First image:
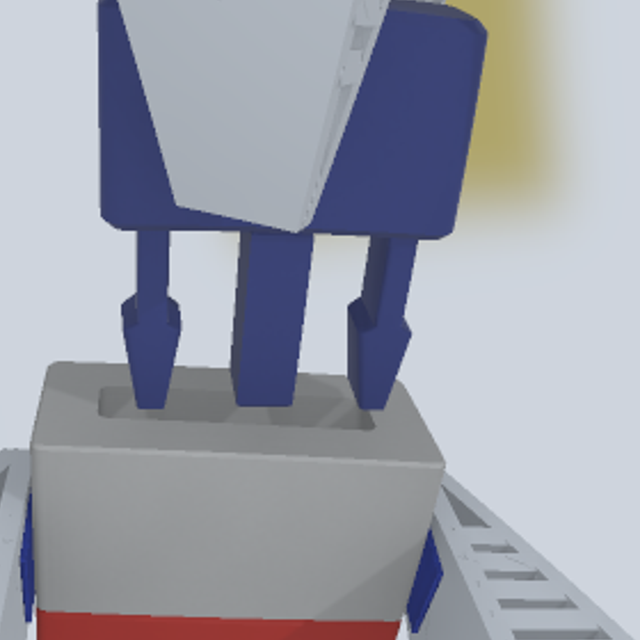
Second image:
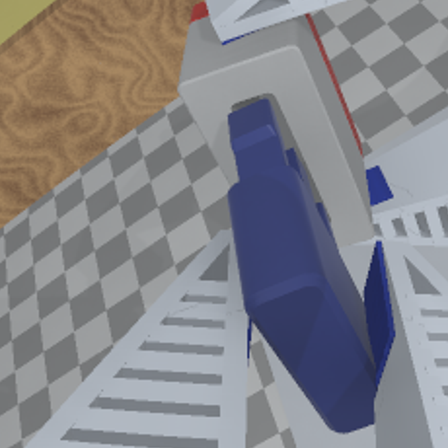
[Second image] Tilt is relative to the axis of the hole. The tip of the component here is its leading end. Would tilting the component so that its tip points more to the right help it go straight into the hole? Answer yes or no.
yes
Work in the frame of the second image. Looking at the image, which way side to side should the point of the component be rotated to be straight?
Right
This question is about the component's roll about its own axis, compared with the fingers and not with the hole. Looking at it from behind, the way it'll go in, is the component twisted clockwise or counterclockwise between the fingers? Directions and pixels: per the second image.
counterclockwise
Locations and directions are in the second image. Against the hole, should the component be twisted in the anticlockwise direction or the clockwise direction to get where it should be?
clockwise
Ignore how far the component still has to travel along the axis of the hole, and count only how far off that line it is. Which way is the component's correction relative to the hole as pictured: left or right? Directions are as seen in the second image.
Right
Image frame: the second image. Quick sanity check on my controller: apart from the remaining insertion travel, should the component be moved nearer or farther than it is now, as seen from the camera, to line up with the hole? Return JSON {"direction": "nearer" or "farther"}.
{"direction": "farther"}
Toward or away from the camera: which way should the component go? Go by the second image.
Away from the camera
